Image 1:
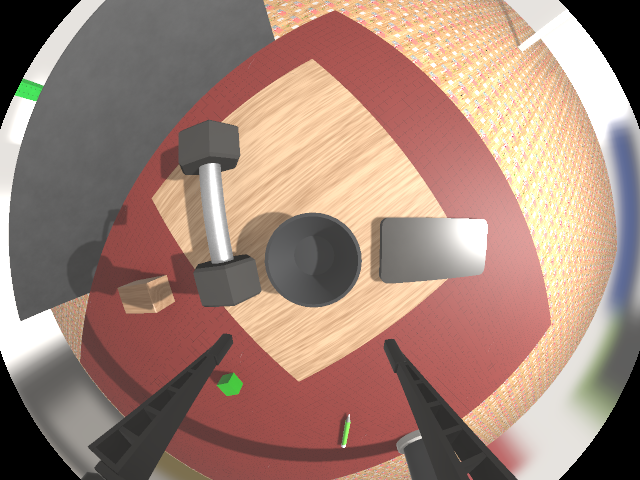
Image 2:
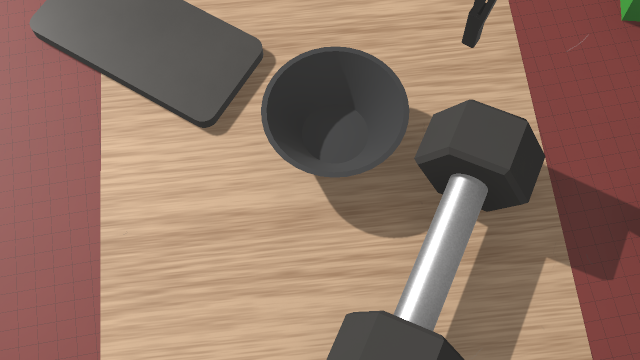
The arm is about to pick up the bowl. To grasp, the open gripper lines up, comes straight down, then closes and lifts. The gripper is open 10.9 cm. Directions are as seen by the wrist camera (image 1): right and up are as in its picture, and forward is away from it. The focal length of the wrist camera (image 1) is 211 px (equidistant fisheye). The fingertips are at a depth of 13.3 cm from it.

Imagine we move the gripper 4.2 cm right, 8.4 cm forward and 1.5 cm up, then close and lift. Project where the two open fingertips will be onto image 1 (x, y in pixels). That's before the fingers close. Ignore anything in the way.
[299, 294] and [399, 293]

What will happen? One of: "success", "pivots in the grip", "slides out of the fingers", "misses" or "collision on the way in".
collision on the way in
